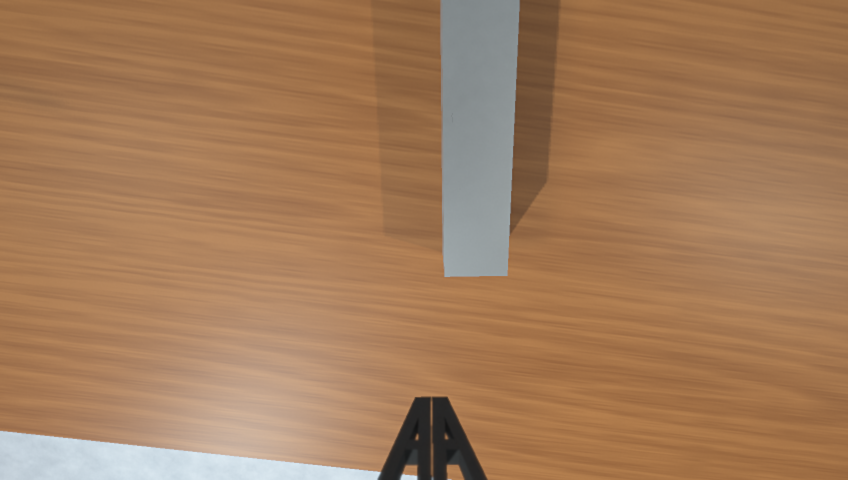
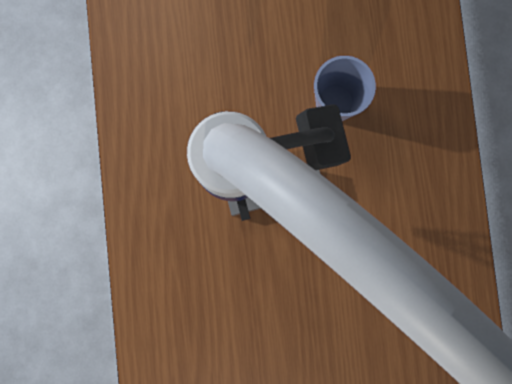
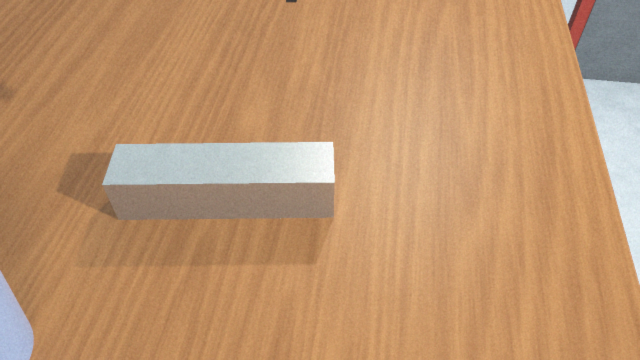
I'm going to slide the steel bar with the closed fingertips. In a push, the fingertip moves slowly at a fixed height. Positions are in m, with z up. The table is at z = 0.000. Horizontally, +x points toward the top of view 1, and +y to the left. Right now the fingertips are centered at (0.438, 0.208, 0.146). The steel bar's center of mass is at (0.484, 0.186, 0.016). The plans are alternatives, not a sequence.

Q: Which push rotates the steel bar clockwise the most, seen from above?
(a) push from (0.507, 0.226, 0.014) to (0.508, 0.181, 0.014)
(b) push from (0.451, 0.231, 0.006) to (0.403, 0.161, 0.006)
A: (a)

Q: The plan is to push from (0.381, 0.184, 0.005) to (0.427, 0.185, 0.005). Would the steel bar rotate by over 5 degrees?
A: No

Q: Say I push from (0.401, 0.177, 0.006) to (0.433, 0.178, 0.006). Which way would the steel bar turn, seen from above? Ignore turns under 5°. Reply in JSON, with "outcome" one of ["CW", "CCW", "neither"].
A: {"outcome": "neither"}

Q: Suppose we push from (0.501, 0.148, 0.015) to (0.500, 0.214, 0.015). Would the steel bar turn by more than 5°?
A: Yes

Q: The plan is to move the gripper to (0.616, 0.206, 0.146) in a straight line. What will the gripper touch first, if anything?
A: Nothing

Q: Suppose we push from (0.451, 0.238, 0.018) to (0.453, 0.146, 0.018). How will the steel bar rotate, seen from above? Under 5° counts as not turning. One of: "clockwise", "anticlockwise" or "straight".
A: anticlockwise

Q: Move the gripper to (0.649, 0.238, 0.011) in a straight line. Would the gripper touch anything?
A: Yes

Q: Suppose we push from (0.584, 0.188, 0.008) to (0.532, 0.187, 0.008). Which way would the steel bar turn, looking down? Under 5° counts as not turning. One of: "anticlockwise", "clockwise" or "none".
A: none

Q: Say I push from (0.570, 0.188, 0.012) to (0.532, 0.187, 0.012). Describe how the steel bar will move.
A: It slides along with almost no turn.

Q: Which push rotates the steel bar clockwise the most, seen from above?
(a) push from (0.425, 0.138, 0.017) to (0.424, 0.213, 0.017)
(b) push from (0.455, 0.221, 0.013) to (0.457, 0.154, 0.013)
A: (a)

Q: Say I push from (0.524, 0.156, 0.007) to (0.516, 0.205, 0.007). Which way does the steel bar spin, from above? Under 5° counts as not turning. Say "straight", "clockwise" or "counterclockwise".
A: counterclockwise

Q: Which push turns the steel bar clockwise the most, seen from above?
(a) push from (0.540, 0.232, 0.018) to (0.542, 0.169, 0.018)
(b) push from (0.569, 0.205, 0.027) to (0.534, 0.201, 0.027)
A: (a)
